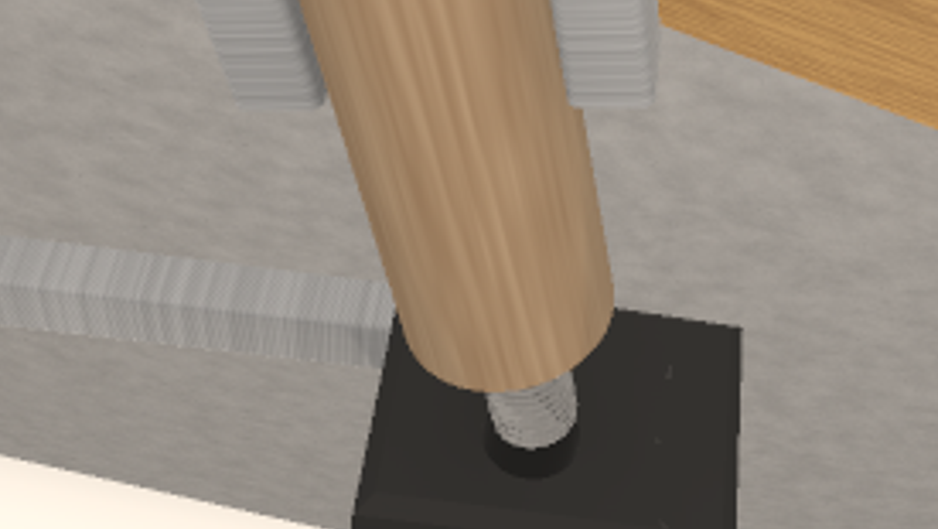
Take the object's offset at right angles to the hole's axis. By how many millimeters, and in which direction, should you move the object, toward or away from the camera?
1.4 mm toward the camera

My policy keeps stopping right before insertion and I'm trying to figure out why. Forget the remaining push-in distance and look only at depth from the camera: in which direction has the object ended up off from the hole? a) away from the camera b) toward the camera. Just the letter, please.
a

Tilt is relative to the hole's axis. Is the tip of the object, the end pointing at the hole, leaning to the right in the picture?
Yes

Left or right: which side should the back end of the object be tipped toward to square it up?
Right

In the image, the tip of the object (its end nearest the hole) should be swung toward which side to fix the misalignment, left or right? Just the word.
left
